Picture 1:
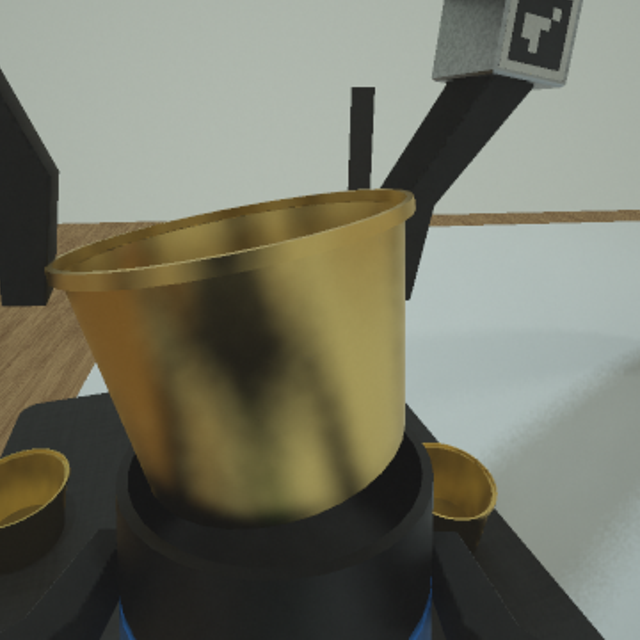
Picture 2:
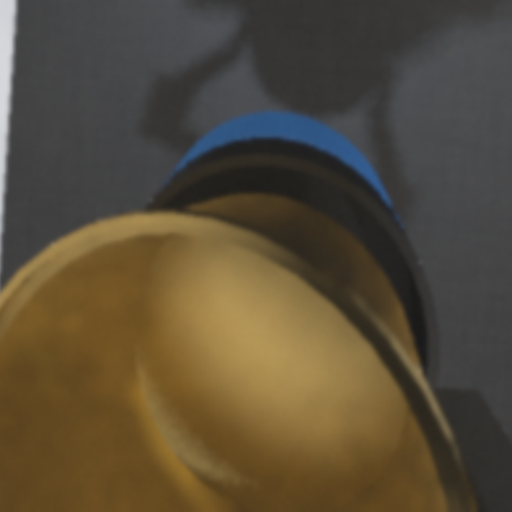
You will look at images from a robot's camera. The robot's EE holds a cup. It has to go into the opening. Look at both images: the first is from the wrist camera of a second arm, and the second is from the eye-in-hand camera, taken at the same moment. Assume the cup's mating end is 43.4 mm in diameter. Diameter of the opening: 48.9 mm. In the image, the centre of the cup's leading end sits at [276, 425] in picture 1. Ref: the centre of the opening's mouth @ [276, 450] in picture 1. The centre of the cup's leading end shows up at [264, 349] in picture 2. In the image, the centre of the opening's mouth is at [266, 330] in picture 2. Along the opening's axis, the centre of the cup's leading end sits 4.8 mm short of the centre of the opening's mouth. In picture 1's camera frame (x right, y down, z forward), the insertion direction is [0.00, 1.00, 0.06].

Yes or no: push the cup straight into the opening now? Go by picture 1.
No. Tilt the cup's tail end 10.2° right and 3.2° to the far side, pivoting on its leading end. Then slide it straight in.
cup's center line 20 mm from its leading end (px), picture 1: [254, 315]
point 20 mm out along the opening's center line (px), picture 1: [275, 337]
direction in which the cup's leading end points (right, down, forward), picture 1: [0.18, 0.98, 0.13]
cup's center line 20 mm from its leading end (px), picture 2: [225, 427]
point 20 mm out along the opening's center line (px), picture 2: [259, 404]
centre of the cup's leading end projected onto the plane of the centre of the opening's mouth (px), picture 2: [265, 333]
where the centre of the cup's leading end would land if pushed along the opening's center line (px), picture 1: [276, 452]
